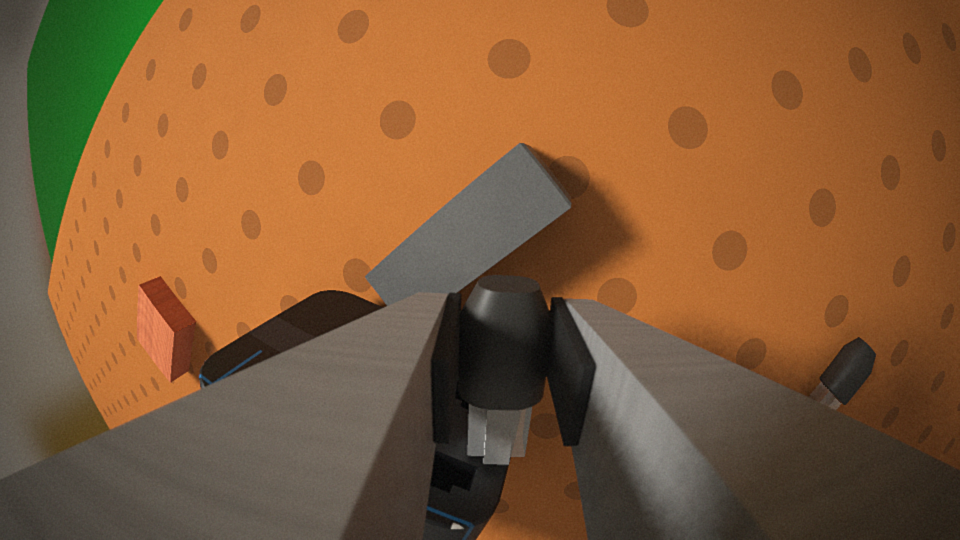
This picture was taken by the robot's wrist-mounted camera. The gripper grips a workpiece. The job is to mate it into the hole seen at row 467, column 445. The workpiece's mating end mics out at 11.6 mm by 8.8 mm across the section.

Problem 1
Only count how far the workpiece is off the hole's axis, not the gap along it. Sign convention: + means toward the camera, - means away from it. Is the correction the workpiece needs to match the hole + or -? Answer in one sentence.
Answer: The correction is +.

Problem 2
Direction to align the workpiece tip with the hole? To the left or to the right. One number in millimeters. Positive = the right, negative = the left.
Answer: -7.4

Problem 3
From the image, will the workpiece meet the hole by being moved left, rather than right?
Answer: Yes

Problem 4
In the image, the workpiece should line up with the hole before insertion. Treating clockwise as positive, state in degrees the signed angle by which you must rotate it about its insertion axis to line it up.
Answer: +12°

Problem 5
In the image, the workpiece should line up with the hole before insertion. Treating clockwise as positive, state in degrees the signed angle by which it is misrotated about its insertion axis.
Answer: -12°
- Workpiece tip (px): x=495, y=446
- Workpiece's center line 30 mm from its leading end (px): x=506, y=318
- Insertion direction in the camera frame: [-0.29, 0.89, 0.34]
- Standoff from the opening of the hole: 1.7 mm
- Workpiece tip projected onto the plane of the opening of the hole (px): x=493, y=451
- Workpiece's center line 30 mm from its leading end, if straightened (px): x=551, y=329
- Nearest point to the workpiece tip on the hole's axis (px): x=447, y=462
